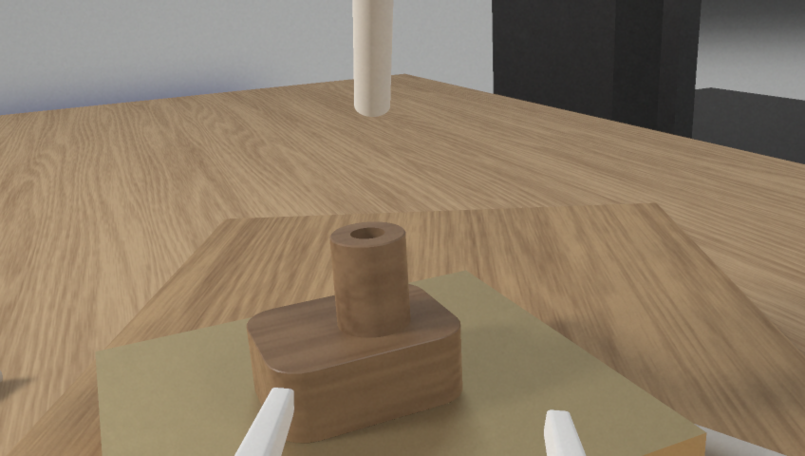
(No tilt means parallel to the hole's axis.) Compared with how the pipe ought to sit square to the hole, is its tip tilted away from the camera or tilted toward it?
Away from the camera

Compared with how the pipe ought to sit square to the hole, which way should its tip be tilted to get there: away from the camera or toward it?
Toward it

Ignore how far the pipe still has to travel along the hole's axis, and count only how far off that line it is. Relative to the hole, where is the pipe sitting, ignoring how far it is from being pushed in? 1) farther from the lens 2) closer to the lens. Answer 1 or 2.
2

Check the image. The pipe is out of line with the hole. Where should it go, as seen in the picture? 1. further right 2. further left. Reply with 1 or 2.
2

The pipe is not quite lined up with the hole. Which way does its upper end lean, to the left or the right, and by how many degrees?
To the right, 3°

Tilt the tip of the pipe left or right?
Right
